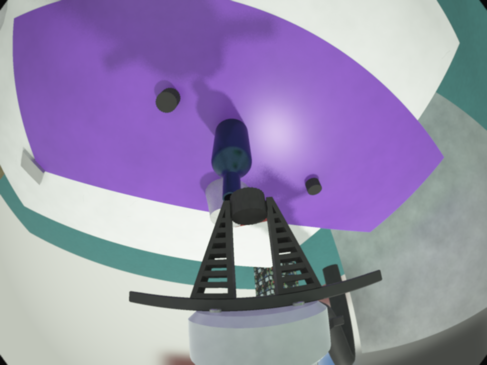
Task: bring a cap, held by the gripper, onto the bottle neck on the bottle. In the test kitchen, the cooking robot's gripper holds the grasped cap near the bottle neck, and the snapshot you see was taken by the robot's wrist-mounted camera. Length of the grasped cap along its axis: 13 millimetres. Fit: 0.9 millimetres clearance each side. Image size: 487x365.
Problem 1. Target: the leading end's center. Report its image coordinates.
(247, 197)

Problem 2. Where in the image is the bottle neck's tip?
(231, 198)

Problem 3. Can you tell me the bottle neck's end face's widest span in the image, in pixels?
19

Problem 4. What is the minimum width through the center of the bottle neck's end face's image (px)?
12

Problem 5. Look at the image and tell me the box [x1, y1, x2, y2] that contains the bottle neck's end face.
[222, 192, 241, 204]

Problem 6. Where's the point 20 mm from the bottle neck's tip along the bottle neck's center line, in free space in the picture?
(232, 226)

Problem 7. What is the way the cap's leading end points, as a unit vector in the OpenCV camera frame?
[-0.09, -0.78, 0.62]

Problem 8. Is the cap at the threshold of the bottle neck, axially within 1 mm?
no

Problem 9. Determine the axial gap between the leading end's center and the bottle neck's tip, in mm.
7.7

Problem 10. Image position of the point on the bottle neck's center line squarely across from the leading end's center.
(232, 208)

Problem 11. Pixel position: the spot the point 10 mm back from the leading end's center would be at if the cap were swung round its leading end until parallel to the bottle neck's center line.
(248, 211)

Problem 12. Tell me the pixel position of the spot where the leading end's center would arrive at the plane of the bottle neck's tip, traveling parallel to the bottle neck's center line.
(246, 187)

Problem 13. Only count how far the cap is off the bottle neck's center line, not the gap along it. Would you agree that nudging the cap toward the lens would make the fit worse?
Yes

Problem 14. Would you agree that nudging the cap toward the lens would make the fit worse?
Yes

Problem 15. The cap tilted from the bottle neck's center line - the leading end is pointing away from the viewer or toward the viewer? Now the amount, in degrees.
7° toward

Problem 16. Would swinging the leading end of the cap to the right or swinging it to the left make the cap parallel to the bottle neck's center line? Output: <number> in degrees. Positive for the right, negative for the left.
2
